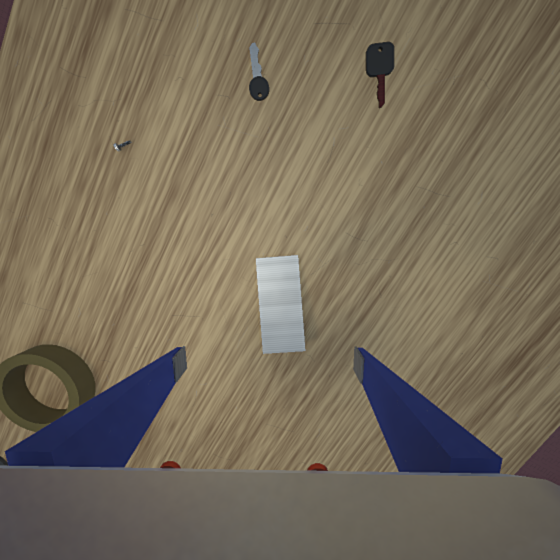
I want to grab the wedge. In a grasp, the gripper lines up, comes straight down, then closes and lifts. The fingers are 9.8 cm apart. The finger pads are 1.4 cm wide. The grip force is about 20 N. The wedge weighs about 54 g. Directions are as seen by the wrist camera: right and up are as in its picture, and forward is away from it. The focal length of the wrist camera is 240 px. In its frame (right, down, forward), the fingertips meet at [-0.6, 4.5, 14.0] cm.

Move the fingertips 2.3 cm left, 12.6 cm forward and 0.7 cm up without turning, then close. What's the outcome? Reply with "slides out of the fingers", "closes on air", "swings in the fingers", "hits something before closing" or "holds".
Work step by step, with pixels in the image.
Open fingertips: [209, 314] and [297, 314]
Their height above the table: 0.6 cm
Way in: a finger hits the wedge at [299, 323].
Answer: hits something before closing

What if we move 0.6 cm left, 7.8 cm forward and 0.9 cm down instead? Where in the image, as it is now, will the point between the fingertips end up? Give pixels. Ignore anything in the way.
[266, 339]

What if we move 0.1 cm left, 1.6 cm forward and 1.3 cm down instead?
[269, 370]
